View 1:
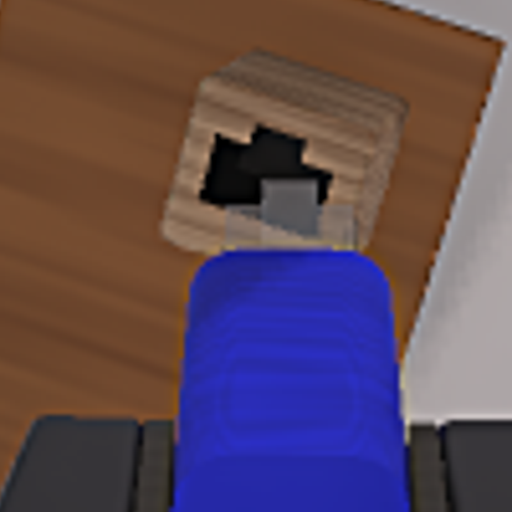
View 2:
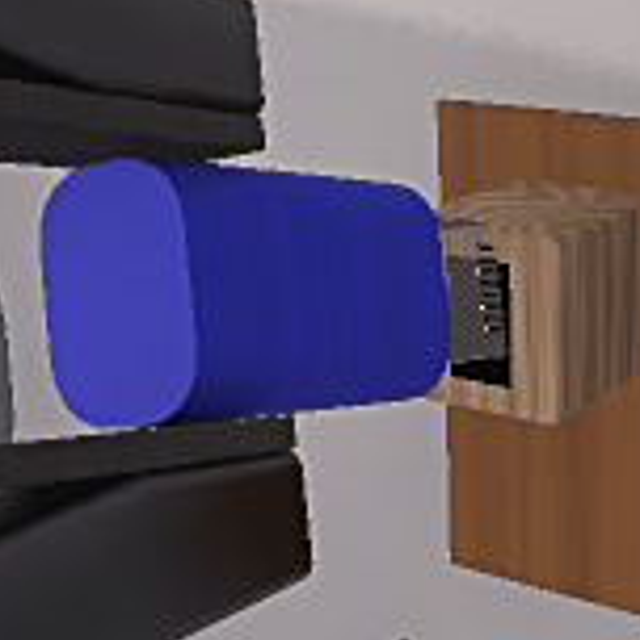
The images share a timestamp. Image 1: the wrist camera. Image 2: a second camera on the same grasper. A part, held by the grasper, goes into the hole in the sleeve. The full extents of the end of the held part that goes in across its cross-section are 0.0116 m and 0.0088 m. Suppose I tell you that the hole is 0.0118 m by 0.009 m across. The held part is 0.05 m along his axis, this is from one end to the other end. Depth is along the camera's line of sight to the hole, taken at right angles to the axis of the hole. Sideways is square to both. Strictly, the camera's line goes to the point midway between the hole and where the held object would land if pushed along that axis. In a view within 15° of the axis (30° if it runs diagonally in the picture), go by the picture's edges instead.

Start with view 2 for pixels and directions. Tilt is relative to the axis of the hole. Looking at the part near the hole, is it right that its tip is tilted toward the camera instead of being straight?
No
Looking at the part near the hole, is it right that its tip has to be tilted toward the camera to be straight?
Yes
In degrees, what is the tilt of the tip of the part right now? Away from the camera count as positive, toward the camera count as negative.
+13.8°
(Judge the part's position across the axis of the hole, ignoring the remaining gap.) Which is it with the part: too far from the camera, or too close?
Too close to the camera, 4.1 mm.
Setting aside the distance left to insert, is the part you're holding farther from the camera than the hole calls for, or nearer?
Nearer
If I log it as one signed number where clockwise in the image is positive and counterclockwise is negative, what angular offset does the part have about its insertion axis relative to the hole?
-14.3°
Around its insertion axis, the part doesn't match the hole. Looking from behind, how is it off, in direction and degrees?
Counter-clockwise by 14.3°
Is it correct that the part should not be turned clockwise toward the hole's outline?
No
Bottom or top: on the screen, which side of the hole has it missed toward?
top
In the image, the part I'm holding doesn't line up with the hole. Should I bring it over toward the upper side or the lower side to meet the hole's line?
lower
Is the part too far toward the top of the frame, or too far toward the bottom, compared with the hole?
Too far toward the top
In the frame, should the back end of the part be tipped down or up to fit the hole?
down
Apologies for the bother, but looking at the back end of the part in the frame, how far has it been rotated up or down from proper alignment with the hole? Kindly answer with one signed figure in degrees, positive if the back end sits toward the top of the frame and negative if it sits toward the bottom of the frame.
+10.4°
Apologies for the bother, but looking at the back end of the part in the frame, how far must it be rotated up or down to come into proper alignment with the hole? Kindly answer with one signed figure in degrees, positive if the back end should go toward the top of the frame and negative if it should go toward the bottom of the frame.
-10.4°
